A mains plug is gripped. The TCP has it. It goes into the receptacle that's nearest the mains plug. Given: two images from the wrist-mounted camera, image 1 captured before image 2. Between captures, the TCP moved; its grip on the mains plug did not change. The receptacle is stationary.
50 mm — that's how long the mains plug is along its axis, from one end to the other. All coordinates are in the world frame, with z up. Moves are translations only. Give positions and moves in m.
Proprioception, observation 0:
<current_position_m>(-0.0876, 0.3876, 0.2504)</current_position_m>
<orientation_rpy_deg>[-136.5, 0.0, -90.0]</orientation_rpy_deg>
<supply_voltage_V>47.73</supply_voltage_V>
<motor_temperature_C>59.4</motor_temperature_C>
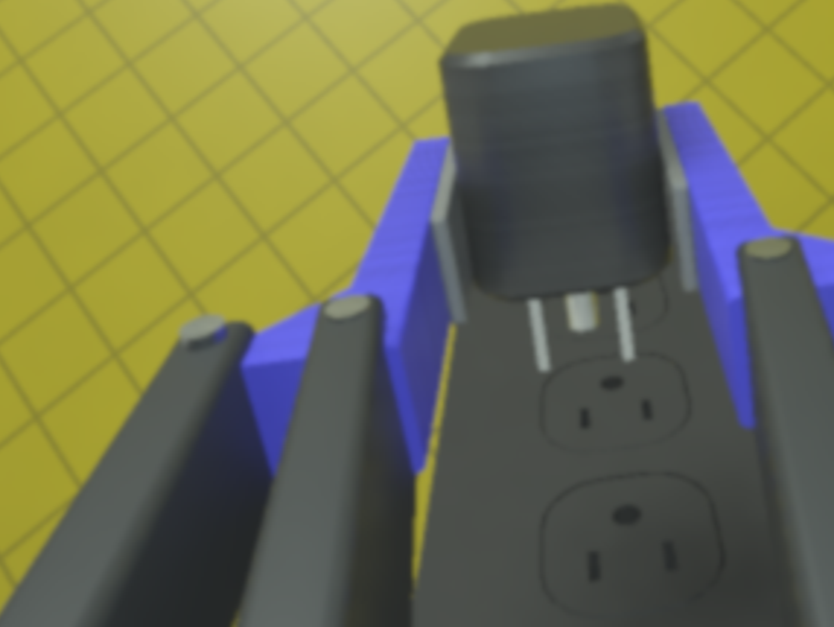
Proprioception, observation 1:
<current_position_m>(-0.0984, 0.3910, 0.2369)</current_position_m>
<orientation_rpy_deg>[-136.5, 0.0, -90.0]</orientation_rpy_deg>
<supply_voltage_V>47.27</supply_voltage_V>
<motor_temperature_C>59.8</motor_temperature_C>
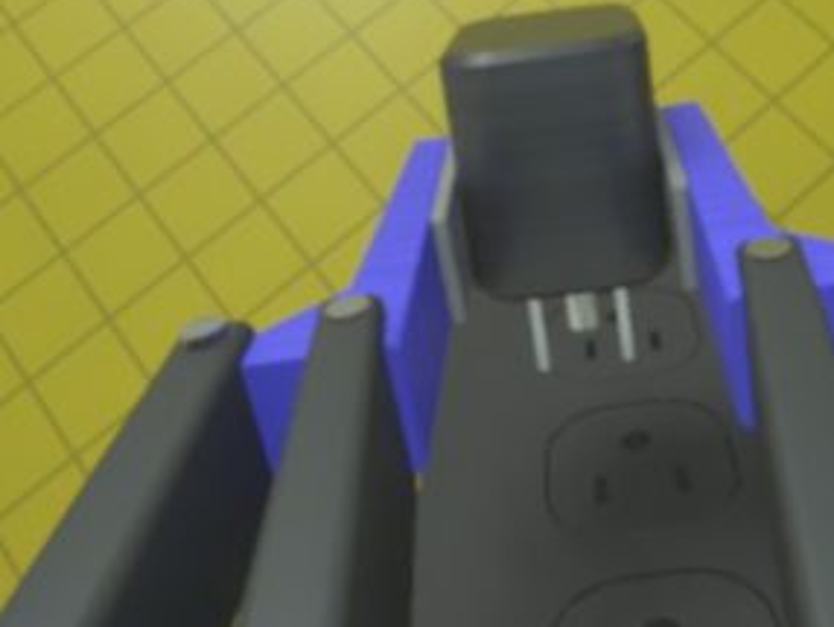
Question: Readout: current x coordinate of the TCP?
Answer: -0.0984 m
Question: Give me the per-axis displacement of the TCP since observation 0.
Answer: (-0.0108, 0.0034, -0.0135)
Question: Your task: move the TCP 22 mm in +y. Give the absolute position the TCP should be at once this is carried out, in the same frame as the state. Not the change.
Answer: (-0.0984, 0.4130, 0.2369)
